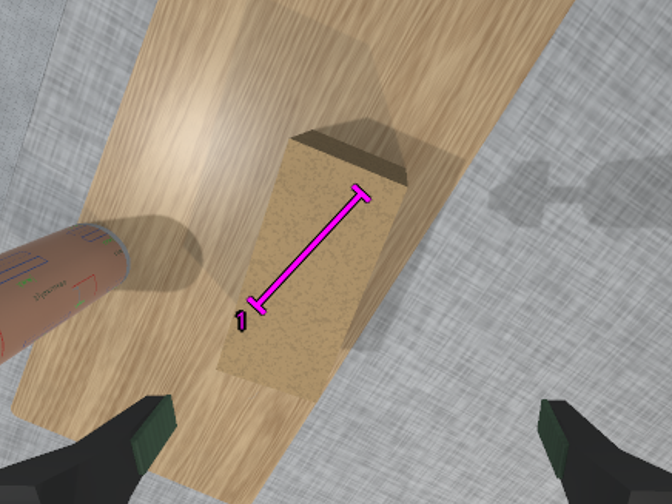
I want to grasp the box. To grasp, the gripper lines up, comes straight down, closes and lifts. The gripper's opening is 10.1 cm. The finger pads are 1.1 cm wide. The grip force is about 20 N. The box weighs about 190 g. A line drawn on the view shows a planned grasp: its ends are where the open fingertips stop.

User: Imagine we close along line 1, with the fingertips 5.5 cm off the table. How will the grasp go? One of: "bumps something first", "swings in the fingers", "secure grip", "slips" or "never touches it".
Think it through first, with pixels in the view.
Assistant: Open fingertips: (256, 305) and (361, 193)
Way in: a finger hits the box at (352, 192).
Answer: bumps something first
